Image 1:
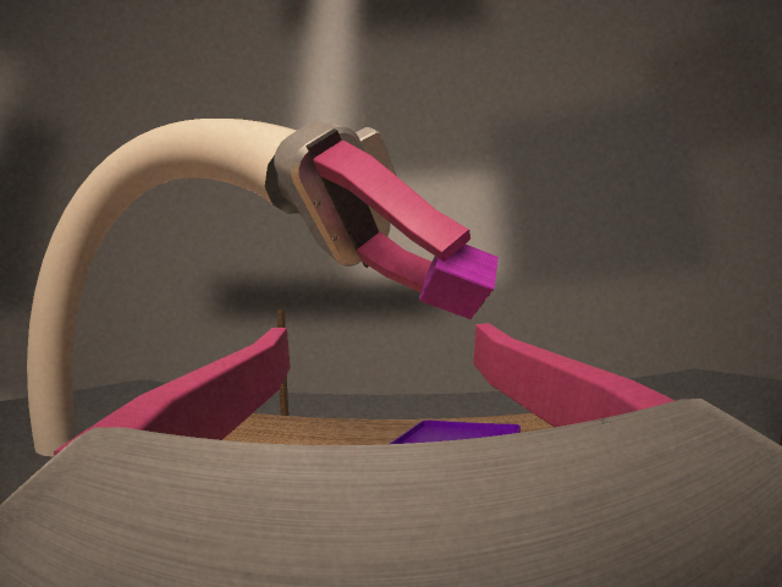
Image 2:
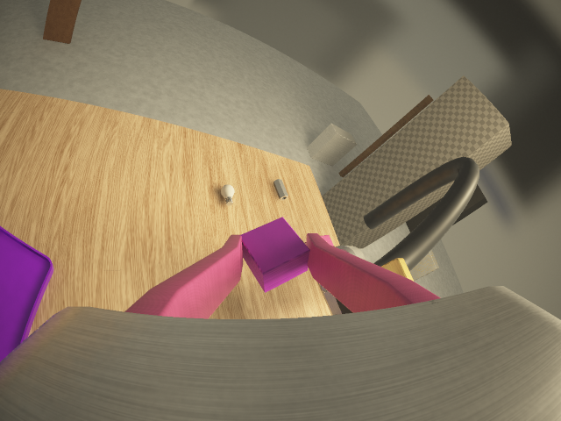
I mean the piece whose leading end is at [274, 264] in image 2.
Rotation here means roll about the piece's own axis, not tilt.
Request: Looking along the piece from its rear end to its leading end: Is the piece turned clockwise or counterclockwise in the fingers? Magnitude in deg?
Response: Counterclockwise, 27°

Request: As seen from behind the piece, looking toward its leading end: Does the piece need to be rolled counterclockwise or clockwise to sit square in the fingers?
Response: Clockwise

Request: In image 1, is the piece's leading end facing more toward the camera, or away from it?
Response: Toward
